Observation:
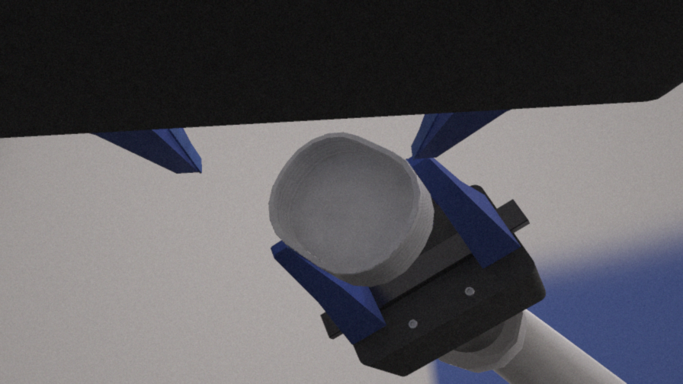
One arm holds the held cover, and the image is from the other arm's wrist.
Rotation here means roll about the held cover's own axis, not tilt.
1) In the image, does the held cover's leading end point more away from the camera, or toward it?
Toward
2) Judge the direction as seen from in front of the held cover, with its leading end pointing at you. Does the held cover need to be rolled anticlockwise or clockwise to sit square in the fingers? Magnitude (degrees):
29° clockwise
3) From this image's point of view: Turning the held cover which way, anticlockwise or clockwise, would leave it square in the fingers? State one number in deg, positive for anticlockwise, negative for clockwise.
-29
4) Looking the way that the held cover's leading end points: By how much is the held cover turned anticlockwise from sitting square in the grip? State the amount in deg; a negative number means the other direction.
-29
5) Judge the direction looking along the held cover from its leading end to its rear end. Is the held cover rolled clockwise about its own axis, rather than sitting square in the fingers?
No
